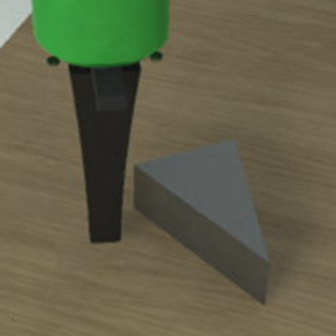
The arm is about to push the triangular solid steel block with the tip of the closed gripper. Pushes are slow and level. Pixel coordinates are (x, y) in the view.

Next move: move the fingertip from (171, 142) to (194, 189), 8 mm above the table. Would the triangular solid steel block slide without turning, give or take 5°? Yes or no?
Yes
